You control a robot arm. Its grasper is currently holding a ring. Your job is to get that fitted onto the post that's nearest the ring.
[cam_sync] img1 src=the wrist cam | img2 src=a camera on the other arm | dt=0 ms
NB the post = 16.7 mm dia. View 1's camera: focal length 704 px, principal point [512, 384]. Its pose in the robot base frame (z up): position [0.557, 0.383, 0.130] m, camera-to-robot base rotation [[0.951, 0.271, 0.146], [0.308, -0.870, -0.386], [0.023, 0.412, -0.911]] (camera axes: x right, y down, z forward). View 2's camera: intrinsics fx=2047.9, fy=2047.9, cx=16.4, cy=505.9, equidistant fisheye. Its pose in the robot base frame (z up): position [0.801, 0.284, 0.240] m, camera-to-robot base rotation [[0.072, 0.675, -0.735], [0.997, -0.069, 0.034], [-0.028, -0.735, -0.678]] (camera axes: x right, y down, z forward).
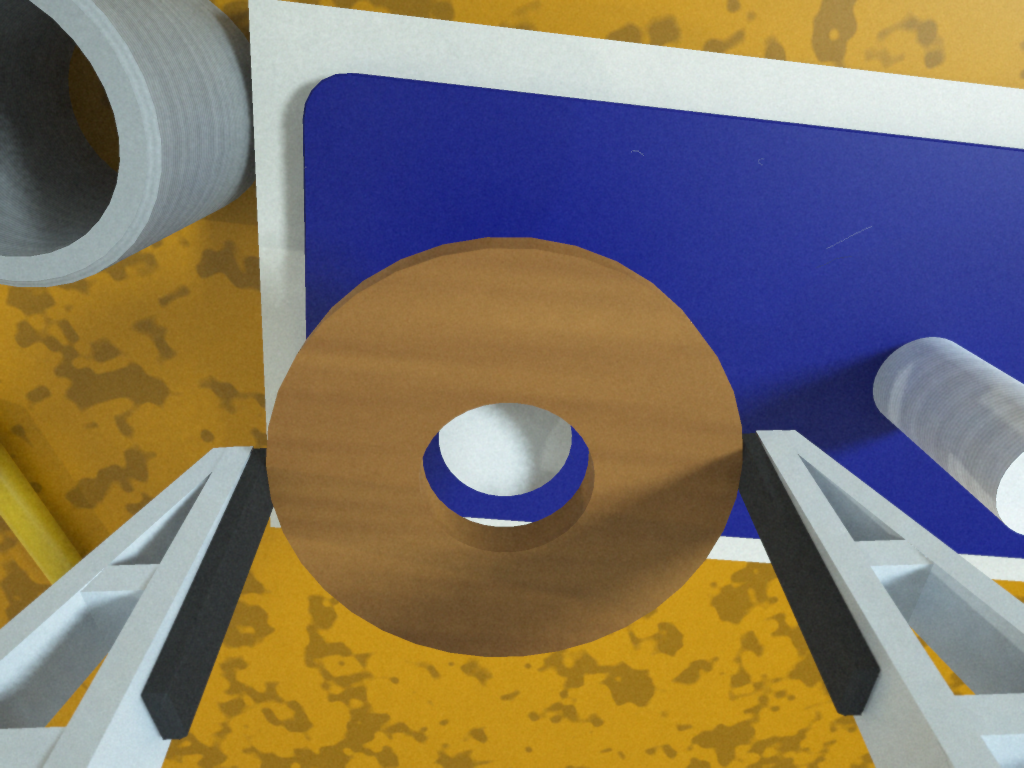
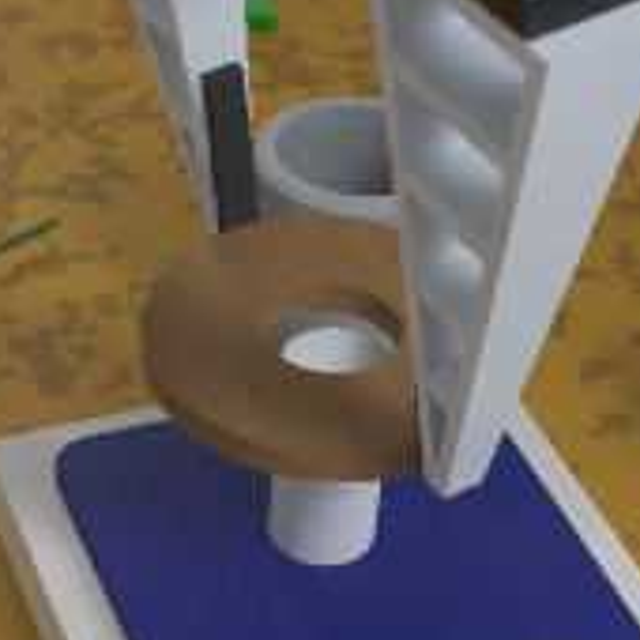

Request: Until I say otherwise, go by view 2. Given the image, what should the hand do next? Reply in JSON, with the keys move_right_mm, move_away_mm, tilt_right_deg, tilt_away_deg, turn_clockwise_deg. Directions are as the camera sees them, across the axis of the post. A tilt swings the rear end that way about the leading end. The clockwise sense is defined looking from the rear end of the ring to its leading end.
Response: {"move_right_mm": 1.3, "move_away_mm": 0.8, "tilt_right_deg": 0, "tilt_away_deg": 1, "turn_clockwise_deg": 0}
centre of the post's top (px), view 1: [505, 439]
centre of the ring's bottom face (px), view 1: [505, 458]
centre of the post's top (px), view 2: [337, 362]
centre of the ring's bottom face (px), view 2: [329, 355]
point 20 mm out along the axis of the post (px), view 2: [347, 252]
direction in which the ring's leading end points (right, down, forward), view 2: [0.03, 0.72, 0.69]
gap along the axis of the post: 2.0 mm
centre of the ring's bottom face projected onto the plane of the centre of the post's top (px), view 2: [328, 365]
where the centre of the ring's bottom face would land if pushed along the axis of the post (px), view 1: [505, 450]
